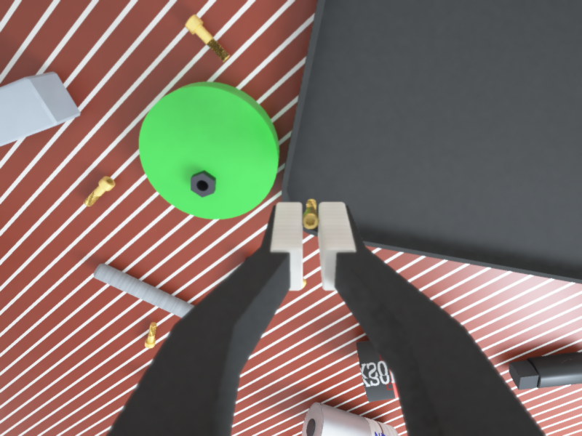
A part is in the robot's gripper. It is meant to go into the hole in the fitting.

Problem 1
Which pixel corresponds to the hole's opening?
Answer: x=202, y=185
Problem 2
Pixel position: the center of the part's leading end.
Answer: x=311, y=203
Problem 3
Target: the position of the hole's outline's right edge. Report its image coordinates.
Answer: x=208, y=187
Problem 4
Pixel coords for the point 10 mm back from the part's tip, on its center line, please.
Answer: x=310, y=212
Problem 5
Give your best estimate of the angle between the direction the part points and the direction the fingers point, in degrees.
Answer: 6
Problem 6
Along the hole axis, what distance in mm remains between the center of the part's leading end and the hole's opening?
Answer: 10.6 mm
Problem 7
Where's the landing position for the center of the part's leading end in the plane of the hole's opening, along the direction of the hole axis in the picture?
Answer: x=310, y=192
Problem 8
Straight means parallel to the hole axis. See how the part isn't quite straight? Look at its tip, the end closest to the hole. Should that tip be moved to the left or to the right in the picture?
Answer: Left
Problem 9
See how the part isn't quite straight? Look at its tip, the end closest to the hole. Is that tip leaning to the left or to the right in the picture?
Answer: Right
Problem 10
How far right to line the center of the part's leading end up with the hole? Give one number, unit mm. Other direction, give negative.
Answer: -46.4
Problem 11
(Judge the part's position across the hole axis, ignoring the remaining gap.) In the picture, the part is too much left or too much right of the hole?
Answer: Too much right
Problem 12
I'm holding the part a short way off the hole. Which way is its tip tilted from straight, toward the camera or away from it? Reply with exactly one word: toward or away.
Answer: away
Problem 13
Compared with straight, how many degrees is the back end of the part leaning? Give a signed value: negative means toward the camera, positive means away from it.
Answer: -5°
